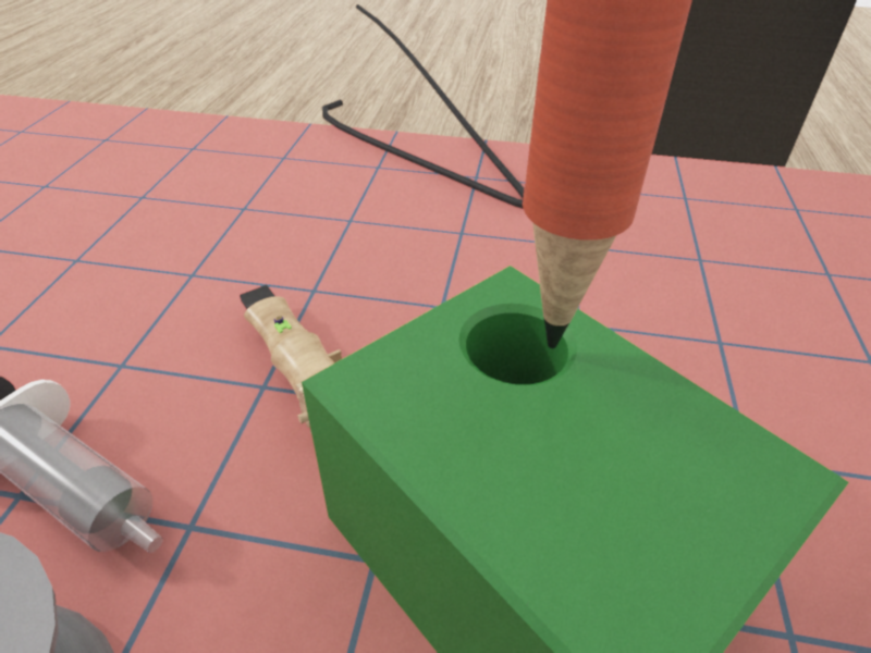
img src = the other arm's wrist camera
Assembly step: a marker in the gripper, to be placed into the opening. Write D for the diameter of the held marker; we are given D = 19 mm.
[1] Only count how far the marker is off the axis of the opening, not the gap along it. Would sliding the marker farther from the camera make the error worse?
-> No

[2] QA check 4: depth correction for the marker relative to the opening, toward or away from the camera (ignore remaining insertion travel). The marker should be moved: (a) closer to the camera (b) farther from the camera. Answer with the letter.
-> b

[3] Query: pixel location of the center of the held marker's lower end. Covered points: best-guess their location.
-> (552, 345)

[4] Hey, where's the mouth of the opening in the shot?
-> (517, 341)

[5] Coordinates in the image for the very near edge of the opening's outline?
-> (510, 378)

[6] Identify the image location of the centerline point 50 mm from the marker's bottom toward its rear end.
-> (595, 115)

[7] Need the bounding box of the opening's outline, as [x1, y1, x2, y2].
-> [466, 307, 569, 379]

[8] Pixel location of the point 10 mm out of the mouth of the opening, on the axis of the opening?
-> (522, 306)

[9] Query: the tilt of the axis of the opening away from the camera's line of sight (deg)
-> 46 degrees

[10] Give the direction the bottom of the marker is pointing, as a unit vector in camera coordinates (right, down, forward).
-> [-0.01, 0.74, 0.67]

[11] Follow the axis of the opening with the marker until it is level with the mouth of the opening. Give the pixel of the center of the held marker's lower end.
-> (550, 352)

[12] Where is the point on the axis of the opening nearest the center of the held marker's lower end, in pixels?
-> (518, 334)
